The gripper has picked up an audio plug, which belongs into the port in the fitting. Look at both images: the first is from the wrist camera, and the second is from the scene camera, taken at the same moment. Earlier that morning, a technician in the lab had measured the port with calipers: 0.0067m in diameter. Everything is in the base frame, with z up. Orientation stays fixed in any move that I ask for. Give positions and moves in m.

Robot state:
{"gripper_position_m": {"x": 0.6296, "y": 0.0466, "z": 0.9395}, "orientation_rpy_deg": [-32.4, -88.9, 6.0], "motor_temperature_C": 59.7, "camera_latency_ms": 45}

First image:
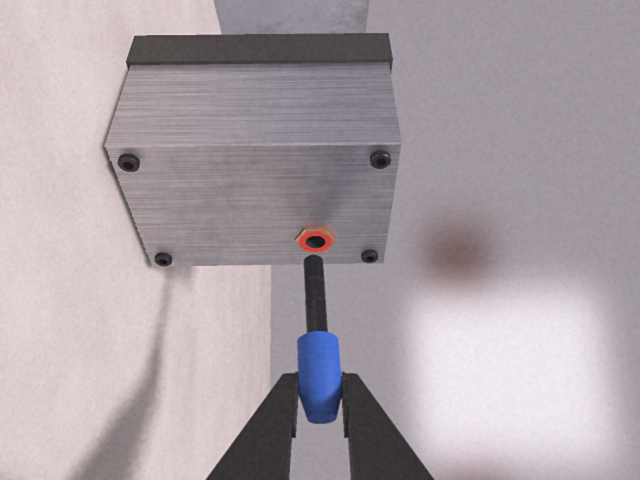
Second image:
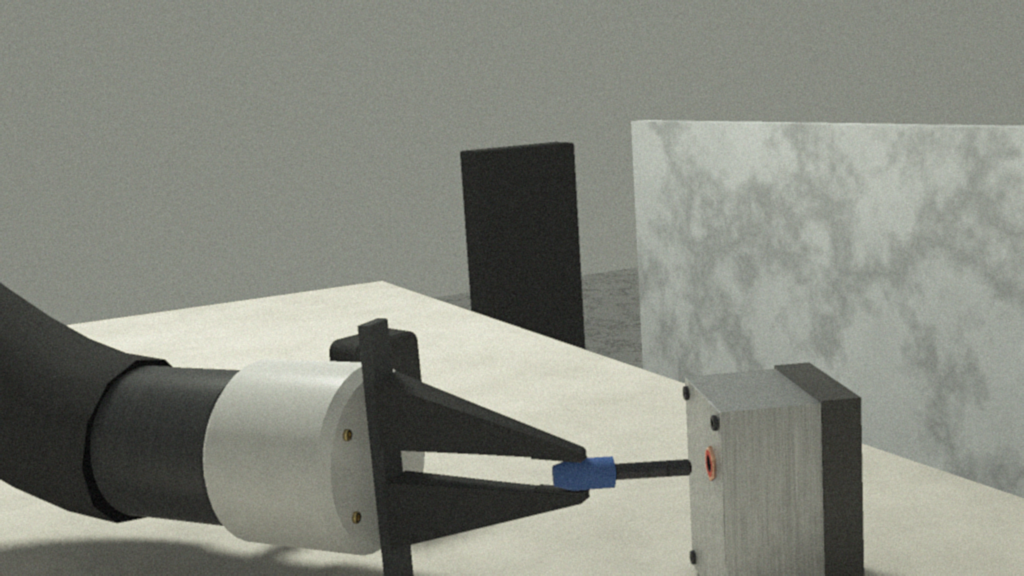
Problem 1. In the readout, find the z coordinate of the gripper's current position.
0.9395
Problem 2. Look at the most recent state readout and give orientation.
[-32.4, -88.9, 6.0]
